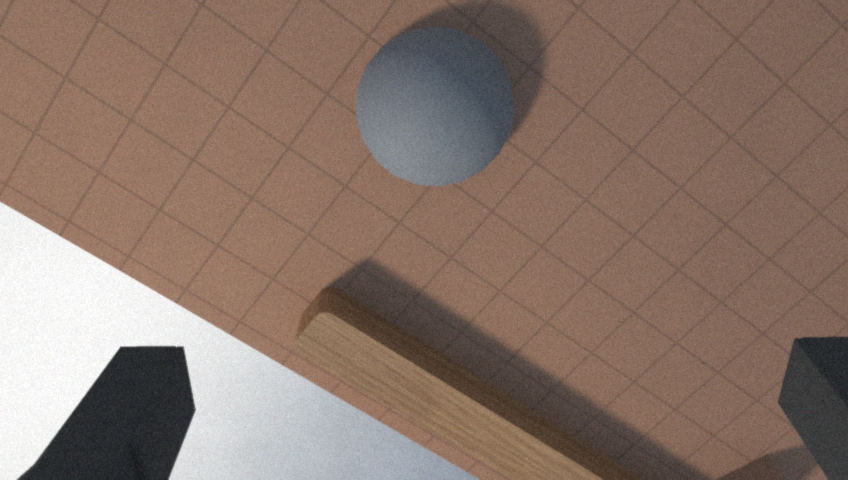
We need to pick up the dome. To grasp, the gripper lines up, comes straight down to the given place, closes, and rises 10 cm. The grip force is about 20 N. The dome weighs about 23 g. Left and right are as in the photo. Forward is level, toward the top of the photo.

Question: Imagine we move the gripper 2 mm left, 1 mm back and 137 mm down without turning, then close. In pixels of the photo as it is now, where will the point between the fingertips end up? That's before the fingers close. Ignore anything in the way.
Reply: (442, 105)

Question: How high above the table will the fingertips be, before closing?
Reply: 19 mm

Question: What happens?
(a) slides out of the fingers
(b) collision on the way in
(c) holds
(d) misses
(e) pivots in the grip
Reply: a
